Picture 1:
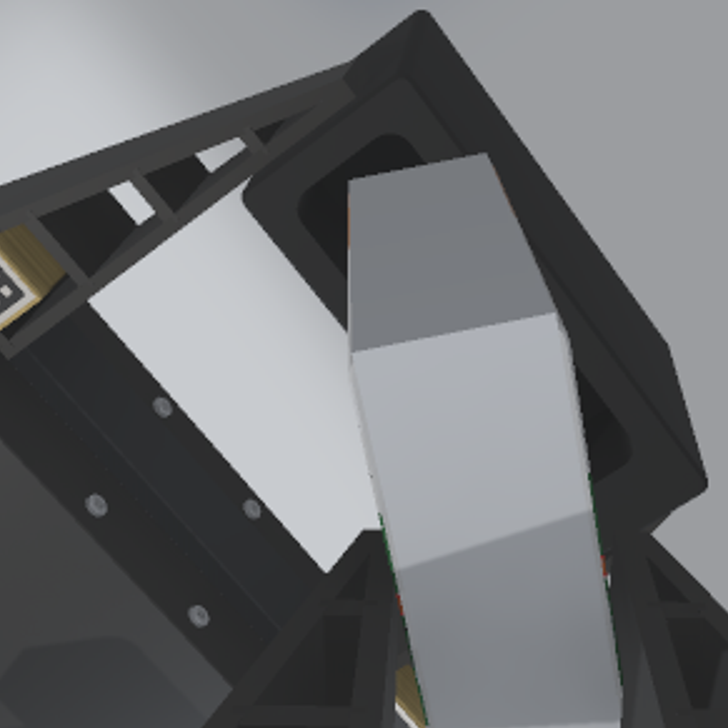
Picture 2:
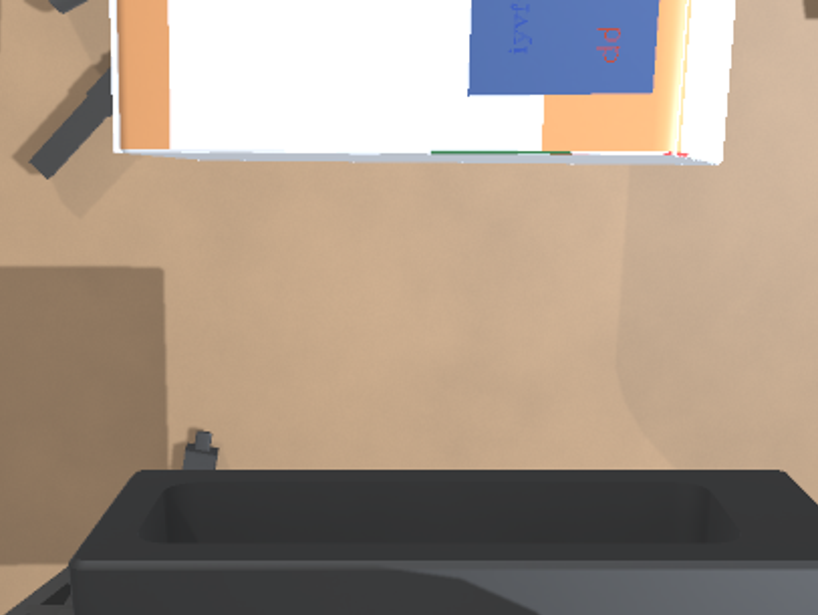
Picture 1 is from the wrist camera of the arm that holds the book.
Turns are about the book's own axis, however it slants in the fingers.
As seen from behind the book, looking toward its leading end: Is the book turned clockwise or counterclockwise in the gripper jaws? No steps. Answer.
counterclockwise
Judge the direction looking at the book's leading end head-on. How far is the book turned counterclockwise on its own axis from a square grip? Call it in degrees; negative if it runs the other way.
-11
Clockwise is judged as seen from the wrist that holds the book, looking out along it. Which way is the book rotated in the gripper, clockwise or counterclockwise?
counterclockwise
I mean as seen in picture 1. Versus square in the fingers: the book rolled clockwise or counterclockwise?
counterclockwise
